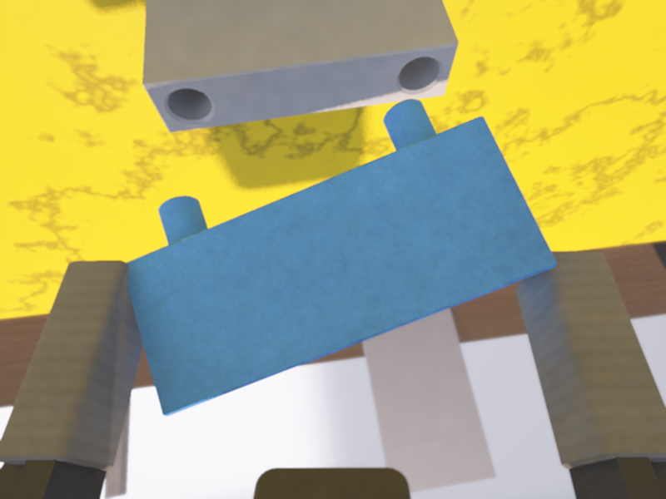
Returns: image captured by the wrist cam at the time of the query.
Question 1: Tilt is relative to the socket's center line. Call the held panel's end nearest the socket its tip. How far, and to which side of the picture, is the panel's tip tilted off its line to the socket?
12° to the left

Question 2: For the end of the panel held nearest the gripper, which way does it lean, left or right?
right

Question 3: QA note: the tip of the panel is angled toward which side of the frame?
Left

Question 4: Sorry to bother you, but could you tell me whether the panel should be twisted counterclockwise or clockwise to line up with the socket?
Clockwise

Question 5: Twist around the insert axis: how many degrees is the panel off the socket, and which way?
10°, counterclockwise

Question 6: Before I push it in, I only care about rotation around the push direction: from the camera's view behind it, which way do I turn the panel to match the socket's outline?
Clockwise

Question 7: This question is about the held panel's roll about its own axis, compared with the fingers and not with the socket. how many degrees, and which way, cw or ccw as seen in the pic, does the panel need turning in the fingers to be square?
6° cw

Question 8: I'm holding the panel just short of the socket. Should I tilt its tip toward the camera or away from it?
Away from the camera.

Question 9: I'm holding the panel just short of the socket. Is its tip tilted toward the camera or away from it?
Toward the camera.

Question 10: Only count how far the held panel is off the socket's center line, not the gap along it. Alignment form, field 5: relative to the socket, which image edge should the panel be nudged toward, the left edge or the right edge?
Right edge

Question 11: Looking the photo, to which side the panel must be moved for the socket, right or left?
Right

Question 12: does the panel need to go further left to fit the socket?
no

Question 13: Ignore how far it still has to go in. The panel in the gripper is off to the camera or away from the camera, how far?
Away from the camera, 2.2 mm.

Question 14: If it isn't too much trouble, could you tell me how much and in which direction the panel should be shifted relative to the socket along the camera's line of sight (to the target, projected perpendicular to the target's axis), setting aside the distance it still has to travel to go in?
2.2 mm toward the camera
